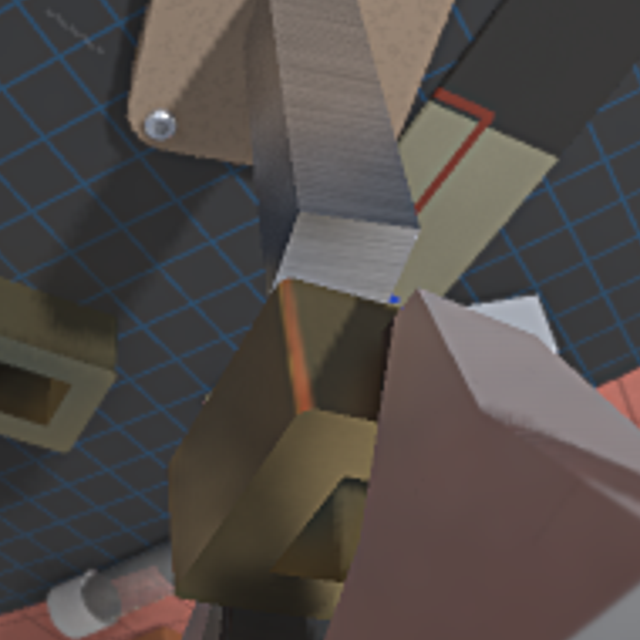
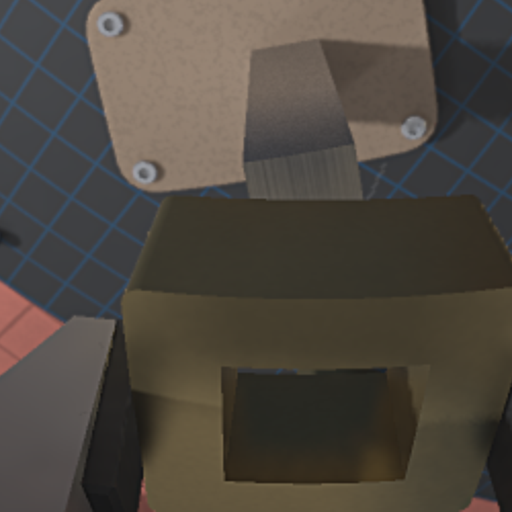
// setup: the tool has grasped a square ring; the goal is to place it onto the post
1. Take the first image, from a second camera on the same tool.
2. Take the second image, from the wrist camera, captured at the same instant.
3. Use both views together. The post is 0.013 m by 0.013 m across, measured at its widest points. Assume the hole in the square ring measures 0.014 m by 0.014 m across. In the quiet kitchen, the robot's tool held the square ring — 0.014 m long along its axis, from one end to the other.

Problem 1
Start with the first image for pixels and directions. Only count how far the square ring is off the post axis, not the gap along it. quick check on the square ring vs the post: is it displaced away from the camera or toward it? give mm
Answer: toward the camera, 1.3 mm
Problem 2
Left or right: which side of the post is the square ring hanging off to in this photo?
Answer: left
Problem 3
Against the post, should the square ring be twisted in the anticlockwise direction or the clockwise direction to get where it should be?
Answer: anticlockwise
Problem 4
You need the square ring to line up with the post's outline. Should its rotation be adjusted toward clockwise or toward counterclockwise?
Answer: It should be adjusted toward counterclockwise.
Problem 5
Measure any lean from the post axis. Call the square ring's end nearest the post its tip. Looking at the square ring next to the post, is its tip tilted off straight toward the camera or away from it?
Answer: Its tip is tilted off away from the camera.
